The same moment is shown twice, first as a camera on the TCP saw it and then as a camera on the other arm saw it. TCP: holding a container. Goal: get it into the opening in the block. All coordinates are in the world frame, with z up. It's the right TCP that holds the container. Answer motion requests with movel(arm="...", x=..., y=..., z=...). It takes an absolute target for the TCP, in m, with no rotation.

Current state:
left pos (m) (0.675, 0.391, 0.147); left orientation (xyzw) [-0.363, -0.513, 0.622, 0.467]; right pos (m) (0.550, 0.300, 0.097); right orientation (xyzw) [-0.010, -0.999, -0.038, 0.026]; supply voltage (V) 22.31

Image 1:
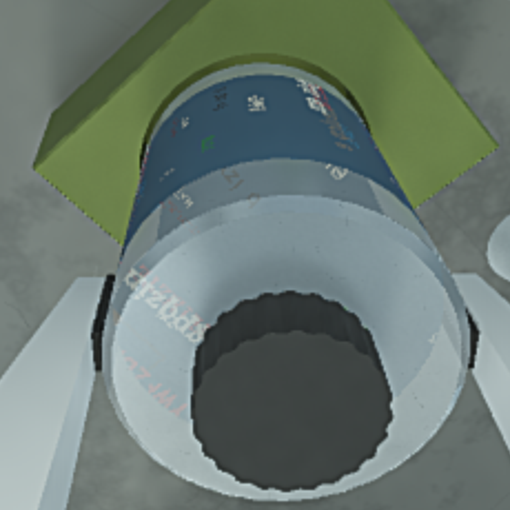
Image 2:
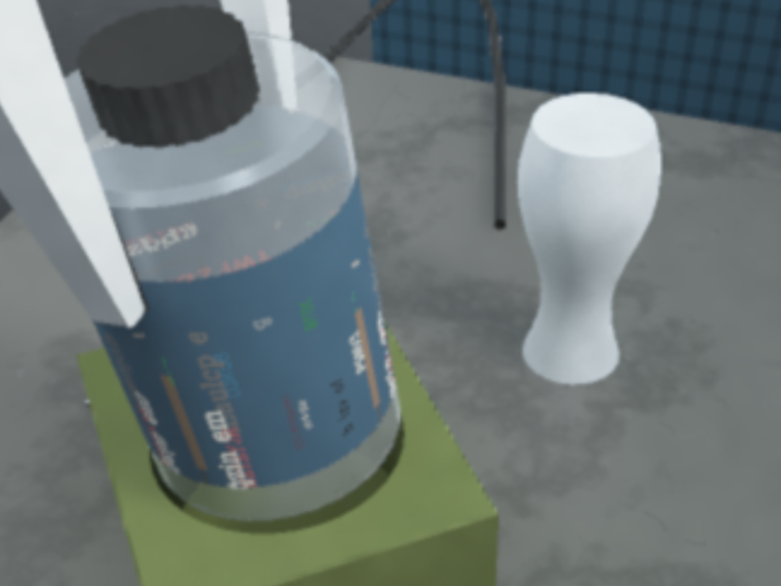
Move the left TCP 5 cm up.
movel(arm="left", x=0.675, y=0.391, z=0.197)
